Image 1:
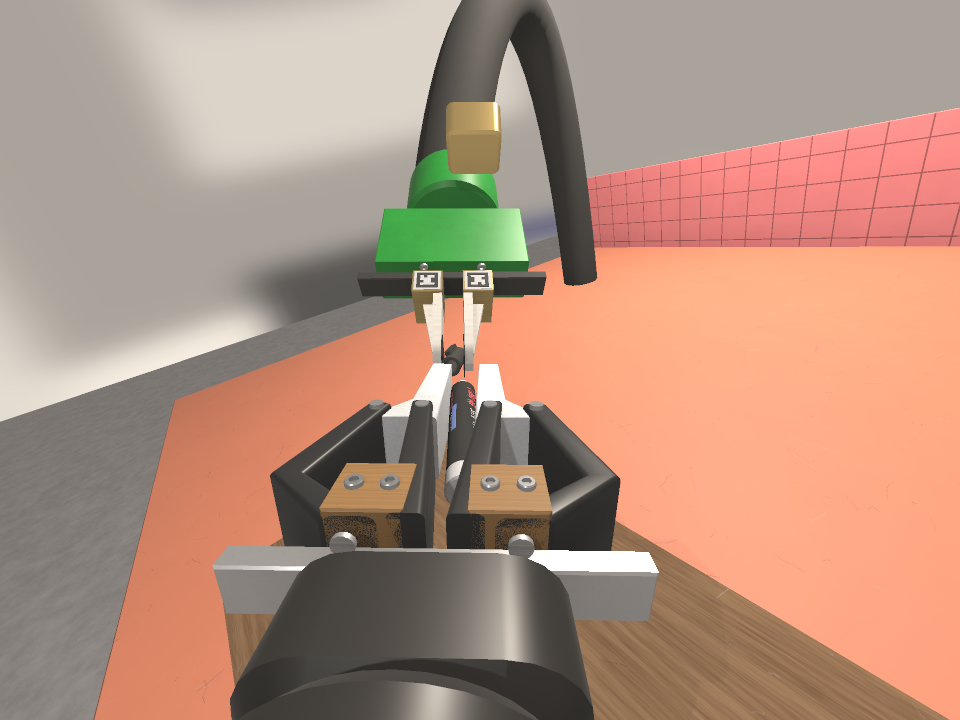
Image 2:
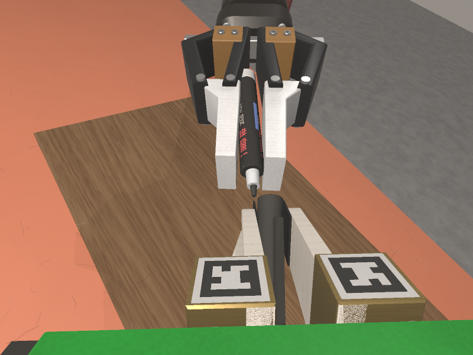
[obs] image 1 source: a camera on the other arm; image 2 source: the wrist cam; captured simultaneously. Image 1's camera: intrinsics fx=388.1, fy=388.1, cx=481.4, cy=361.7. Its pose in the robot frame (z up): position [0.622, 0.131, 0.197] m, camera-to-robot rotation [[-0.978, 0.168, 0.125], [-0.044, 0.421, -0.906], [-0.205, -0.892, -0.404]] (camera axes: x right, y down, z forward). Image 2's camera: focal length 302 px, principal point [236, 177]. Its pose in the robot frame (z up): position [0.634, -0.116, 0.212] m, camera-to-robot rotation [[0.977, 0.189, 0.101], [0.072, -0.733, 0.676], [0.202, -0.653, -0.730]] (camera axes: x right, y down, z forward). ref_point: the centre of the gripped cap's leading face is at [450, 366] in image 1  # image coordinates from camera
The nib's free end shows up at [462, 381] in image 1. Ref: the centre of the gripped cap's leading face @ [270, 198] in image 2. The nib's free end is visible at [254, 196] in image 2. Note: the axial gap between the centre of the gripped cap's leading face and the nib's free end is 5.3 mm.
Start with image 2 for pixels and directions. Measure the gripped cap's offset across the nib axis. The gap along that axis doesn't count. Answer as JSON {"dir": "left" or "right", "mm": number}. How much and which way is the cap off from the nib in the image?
{"dir": "right", "mm": 6}

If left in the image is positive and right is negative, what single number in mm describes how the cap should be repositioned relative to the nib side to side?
+6 mm

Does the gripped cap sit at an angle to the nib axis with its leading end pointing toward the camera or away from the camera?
Toward

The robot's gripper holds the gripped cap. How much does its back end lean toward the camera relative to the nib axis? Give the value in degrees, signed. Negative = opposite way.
-10

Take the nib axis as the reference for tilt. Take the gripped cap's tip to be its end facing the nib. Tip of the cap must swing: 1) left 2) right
1

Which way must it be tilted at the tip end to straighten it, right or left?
left

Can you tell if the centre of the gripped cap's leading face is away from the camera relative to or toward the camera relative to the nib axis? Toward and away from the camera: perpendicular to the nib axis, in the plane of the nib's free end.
Toward

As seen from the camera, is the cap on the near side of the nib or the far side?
near
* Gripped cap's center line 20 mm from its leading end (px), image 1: [454, 361]
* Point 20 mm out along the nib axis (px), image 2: [257, 239]
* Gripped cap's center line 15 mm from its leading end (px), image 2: [270, 236]
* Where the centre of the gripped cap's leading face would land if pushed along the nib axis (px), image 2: [269, 187]
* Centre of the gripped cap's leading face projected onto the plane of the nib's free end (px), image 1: [450, 370]
